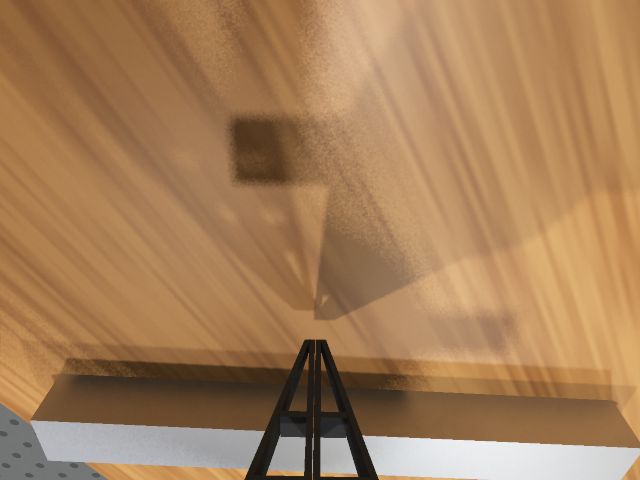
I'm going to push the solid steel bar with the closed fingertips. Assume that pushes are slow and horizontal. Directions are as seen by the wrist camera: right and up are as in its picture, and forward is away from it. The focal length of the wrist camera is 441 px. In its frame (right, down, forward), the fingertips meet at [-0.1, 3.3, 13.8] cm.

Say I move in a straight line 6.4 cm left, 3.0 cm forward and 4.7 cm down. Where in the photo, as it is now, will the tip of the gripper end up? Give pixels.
[147, 449]

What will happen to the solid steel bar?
It slides, and turns counterclockwise by about 15° (seen from above).

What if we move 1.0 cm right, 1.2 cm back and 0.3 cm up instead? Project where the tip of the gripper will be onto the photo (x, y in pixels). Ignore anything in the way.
[350, 342]

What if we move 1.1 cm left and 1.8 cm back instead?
[272, 360]

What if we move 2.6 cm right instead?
[397, 344]
